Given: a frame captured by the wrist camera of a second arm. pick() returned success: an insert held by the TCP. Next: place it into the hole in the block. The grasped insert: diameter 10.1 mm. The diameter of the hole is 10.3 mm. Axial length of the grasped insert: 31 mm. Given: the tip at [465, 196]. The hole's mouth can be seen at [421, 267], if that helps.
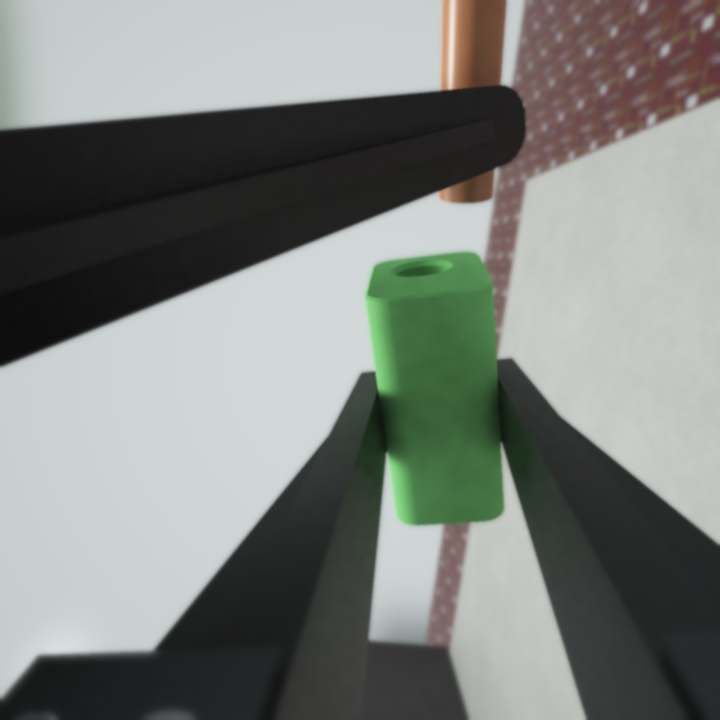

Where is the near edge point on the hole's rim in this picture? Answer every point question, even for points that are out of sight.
[420, 274]

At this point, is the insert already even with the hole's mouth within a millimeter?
No

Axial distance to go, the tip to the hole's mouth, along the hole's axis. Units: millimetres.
12.5 mm

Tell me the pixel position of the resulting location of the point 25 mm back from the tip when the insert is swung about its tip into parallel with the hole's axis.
[455, 44]

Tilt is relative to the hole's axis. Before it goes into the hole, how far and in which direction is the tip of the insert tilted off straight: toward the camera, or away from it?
8° away from the camera

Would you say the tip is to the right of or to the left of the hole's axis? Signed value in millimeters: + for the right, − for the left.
9.5

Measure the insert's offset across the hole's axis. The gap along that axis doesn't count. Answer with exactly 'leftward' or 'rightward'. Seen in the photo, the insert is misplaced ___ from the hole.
rightward

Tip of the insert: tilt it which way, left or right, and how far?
6° to the right

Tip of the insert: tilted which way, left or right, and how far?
6° to the left
